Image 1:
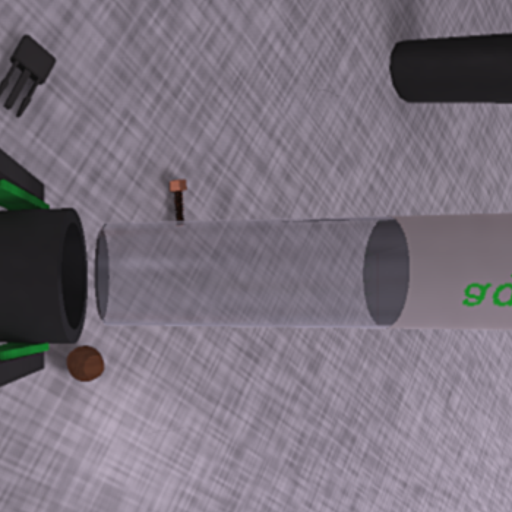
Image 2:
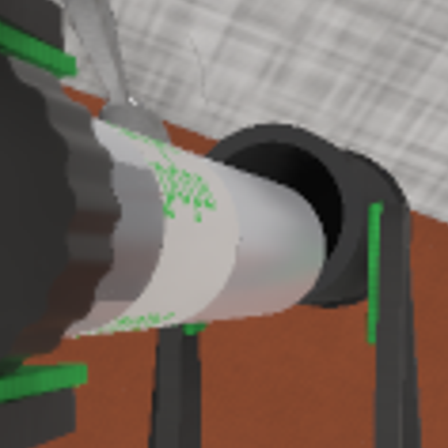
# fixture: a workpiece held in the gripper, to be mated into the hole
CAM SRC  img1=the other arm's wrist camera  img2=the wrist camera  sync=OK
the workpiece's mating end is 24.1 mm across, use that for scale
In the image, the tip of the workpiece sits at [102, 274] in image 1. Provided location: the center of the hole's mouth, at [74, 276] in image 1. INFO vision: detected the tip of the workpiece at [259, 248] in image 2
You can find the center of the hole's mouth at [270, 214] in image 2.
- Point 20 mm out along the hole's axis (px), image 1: [153, 275]
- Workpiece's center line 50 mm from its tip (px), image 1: [325, 273]
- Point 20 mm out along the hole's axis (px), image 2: [243, 208]
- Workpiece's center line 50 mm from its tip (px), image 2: [176, 238]
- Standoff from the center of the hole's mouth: 8.2 mm
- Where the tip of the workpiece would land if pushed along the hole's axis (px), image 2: [270, 249]
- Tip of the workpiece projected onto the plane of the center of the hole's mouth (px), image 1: [68, 274]
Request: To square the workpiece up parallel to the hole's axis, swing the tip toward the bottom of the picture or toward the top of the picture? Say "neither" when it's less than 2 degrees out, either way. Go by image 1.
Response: neither
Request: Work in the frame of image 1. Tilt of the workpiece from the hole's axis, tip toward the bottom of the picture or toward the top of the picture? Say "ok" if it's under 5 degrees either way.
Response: ok
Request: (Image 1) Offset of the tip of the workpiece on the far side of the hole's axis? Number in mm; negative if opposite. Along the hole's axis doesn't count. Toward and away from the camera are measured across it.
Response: -6.5
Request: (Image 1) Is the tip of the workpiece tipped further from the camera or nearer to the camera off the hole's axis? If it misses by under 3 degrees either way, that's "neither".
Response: neither
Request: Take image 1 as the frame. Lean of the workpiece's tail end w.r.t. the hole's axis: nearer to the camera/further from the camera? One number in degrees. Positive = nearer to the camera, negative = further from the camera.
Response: 0
